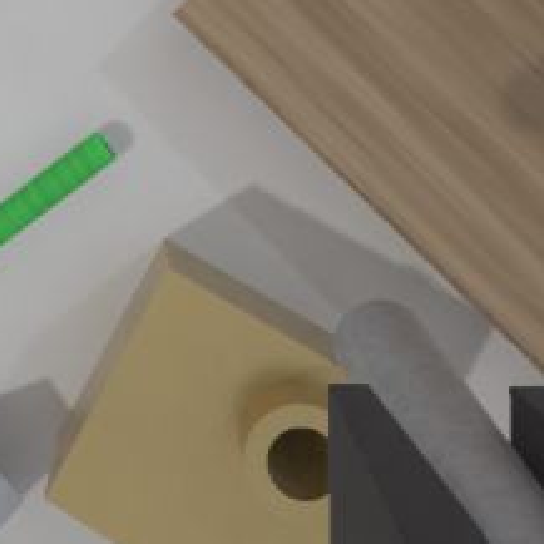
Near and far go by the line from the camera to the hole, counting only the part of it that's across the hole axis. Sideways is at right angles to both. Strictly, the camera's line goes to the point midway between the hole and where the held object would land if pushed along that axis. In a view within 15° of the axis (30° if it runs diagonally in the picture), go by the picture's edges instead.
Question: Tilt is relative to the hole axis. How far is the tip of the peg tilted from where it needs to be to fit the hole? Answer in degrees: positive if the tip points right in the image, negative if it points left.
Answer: +4°
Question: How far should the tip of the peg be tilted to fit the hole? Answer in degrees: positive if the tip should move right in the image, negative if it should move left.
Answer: -4°
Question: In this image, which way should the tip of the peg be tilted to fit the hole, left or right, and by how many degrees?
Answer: Left, 4 degrees
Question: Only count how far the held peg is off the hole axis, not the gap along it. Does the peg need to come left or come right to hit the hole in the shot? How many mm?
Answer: Left, 19.3 mm
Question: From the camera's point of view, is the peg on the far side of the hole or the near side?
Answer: The near side
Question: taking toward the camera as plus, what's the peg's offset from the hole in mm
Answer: +29.3 mm
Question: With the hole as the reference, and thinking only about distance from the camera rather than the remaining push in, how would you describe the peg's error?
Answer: Closer to the camera than the target
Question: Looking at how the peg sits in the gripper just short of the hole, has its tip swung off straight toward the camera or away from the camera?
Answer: Its tip has swung 5° toward the camera.
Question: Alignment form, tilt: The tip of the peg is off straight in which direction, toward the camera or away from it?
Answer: The tip is off straight by 5° toward the camera.
